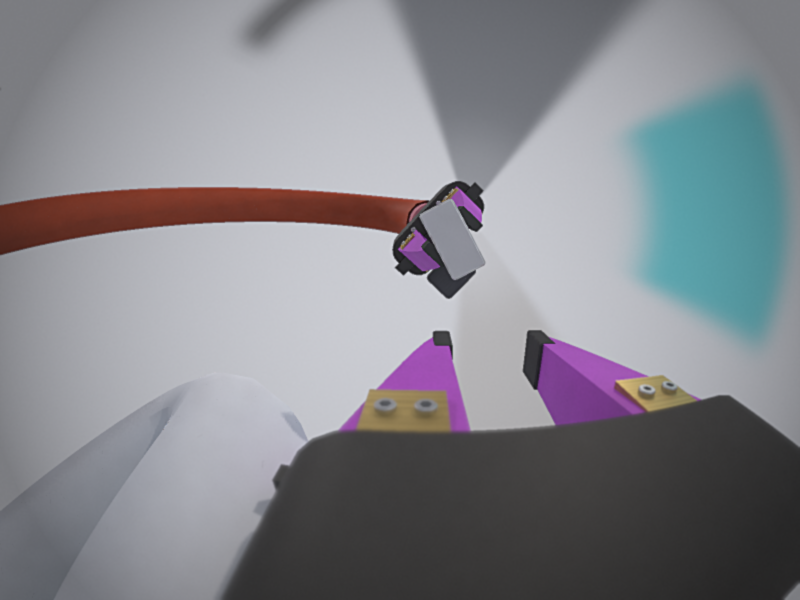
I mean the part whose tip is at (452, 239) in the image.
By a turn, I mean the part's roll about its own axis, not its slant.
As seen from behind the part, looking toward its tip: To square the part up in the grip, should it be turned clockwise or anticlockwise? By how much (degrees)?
Clockwise, 19°
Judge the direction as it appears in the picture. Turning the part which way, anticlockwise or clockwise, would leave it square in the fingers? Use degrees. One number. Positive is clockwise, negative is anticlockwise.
-19
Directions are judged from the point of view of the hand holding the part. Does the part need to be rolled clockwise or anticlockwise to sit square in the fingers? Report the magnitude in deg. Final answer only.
Clockwise, 19°
